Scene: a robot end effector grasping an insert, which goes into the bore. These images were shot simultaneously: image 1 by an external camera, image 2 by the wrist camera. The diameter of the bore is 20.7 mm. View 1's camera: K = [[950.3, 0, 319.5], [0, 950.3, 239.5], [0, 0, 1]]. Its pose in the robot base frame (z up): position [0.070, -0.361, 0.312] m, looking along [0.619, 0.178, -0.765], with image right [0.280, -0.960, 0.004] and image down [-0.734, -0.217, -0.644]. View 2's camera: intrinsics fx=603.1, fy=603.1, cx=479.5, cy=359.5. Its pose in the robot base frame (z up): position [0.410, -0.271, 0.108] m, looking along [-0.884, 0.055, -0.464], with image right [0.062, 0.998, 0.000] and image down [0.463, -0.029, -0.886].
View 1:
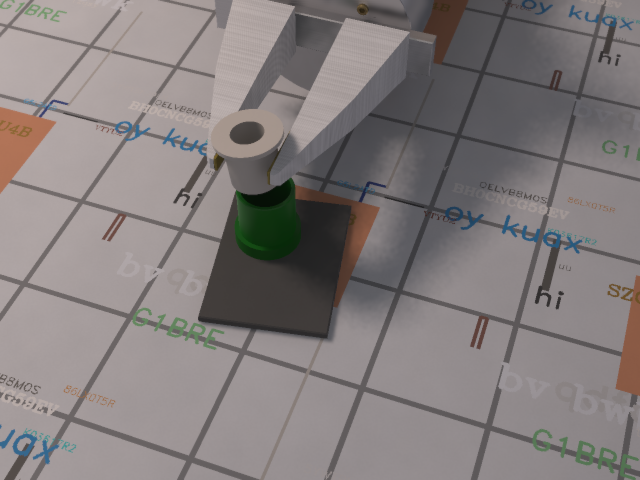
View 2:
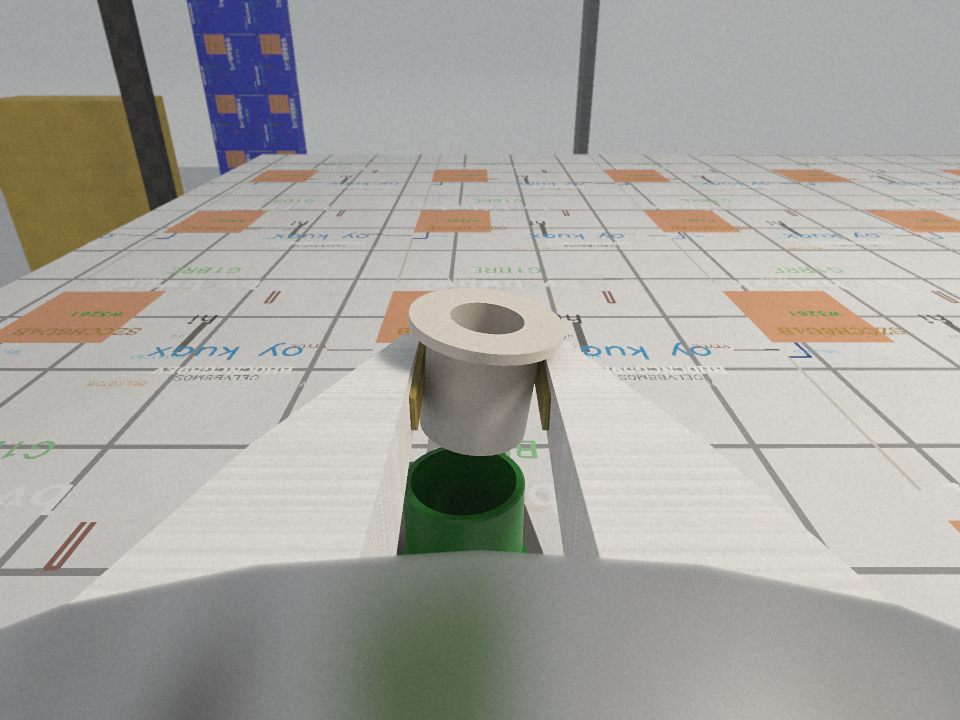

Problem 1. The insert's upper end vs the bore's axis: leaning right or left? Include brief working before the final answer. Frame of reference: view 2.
Lower end at (472, 423)
20 mm back along its center line: (485, 330)
If it were straight, that would be at (472, 329)
The difference has a component of 13.6 px right
At about 5.61 px/mm, that's 13.6 / 5.61 = 2.4 mm
Its upper end leans asin(2.4 / 20) = 7° that way, so its lower end points left
So: right
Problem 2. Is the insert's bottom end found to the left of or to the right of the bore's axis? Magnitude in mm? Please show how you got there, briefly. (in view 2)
Lower end at (472, 423), bore at (463, 478)
Gap along the axis ≈ 10.2 mm
Pushed straight in, it lands at (473, 465)
Its miss has a component of 9.4 px right
Scale that way ≈ 5.04 px/mm
Offset = 9.4 / 5.04 = 1.9 mm
So: right, 1.9 mm
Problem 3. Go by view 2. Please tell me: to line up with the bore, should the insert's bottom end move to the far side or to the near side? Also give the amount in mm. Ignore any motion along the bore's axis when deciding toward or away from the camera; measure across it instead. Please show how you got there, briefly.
View 2: lower end at (472, 423), bore at (463, 478)
View 1: lower end at (256, 176), bore at (265, 188)
Let g be the gap along the axis, d the offset away from view 2's camera, and s the offset to the right in view 2
s ≈ 1.9 mm
In view 2 it looks 10.5 mm out along the axis: 0.78 g + 0.63 d - 0.01 s = 10.5
In view 1 it looks 4.8 mm out along the axis: 0.69 g - 0.67 d + 0.28 s = 4.8
Solving: g = 10.2 mm, d = 4.1 mm
So: near side, 4.1 mm
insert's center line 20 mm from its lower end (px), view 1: (248, 137)
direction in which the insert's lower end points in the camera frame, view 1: [0.11, 0.67, 0.73]
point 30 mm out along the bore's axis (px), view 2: (461, 340)
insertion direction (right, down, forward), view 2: [0.00, 0.89, 0.46]
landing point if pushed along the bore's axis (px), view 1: (257, 193)
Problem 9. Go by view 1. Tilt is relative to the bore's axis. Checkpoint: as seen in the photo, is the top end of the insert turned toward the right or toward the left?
left
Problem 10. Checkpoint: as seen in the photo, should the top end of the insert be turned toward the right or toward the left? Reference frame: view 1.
right
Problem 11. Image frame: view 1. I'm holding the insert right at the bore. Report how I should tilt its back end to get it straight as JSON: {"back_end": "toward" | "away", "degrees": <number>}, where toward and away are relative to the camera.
{"back_end": "toward", "degrees": 3}
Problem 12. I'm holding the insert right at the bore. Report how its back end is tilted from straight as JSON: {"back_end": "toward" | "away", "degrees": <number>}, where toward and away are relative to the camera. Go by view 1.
{"back_end": "away", "degrees": 3}
